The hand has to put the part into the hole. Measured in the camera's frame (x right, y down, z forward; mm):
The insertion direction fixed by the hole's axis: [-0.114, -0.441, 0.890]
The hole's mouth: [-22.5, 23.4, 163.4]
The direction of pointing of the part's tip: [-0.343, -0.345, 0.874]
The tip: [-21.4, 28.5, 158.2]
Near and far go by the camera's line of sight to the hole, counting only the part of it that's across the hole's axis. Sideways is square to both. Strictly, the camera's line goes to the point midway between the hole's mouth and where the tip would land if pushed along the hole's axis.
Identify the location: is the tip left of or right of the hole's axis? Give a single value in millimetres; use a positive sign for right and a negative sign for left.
+0.4

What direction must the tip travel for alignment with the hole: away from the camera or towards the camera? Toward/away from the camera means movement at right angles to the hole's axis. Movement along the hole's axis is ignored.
Towards

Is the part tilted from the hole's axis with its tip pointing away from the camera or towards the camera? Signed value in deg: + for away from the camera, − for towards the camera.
+6

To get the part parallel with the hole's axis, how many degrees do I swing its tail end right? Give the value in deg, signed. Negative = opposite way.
-13
